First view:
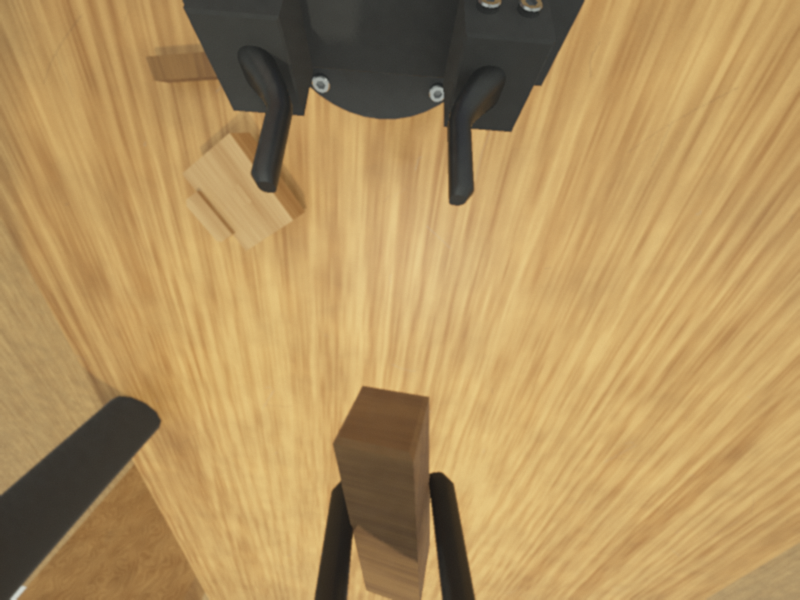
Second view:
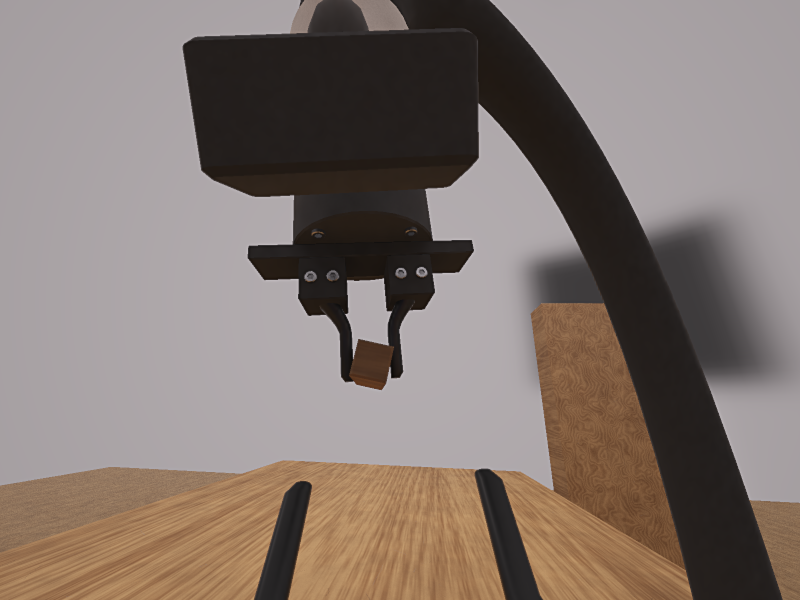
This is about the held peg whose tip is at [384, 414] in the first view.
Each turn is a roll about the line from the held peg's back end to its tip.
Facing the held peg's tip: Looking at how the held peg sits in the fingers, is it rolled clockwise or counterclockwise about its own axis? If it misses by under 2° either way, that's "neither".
clockwise

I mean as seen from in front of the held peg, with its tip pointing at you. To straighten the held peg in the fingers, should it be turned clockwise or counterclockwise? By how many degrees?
counterclockwise, 16.8°

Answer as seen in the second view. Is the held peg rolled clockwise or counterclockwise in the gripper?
clockwise

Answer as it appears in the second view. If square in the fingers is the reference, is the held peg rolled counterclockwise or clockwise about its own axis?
clockwise
